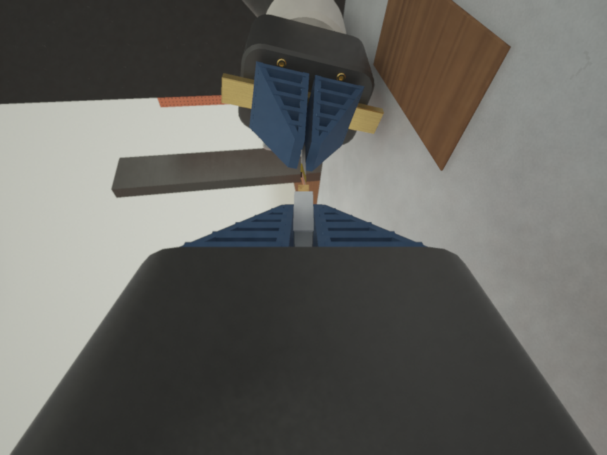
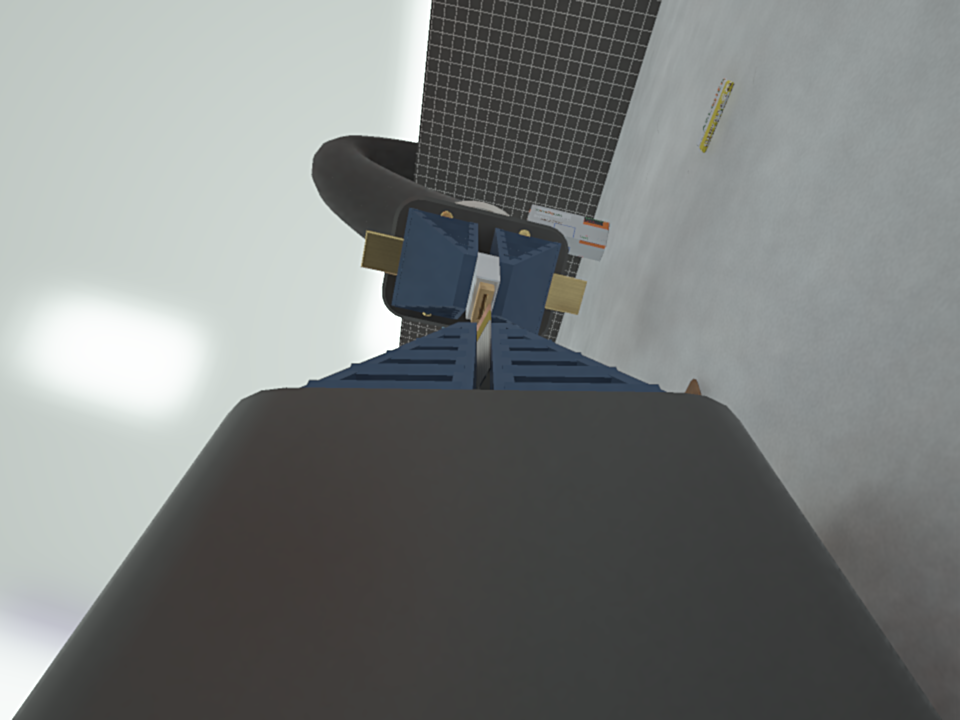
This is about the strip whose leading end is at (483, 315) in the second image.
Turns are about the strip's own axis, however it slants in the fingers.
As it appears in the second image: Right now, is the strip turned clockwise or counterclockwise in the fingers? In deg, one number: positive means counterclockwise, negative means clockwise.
-25
